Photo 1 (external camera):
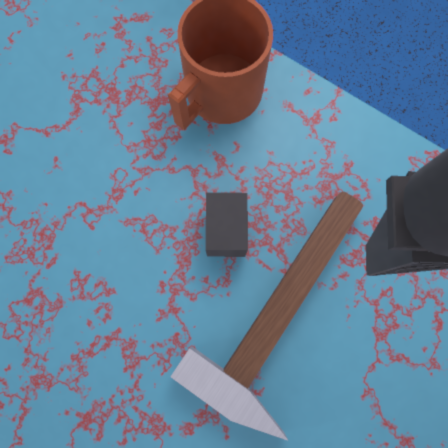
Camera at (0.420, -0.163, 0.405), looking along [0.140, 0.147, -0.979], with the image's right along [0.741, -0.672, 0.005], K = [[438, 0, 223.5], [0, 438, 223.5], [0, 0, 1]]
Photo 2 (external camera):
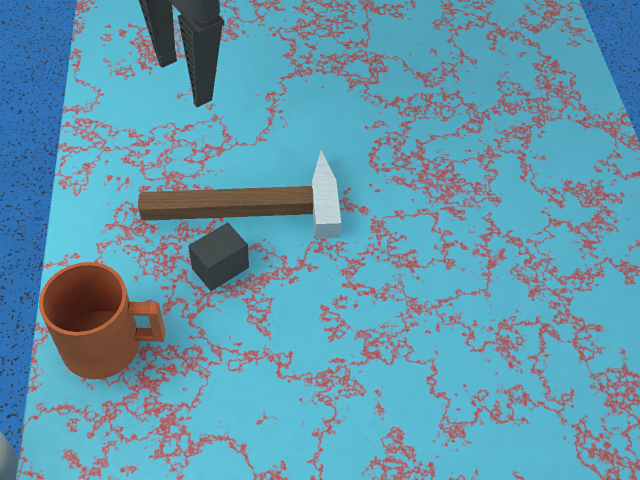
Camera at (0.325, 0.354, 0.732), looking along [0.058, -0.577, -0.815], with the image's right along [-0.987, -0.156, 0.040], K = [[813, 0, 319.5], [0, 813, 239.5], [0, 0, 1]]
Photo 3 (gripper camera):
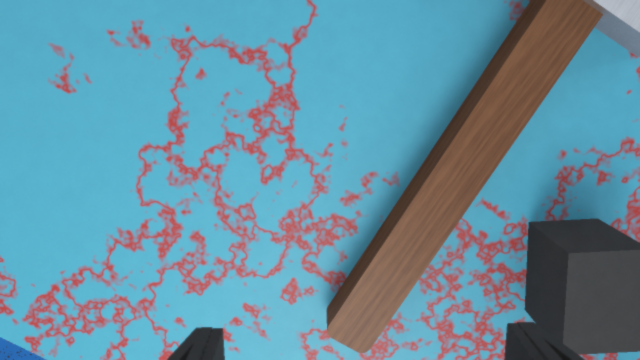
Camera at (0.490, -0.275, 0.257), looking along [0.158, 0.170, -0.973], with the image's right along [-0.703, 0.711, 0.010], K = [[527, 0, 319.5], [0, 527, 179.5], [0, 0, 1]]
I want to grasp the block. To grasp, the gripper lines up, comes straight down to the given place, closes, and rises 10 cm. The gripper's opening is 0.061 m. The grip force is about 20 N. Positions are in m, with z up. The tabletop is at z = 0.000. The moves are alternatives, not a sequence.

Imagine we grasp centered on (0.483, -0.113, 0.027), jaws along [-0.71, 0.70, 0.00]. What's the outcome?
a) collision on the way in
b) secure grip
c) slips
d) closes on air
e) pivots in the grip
b

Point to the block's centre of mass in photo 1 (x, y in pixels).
(226, 226)

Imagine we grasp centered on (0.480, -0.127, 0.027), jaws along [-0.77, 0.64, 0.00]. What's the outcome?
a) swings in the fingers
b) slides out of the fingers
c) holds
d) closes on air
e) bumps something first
e
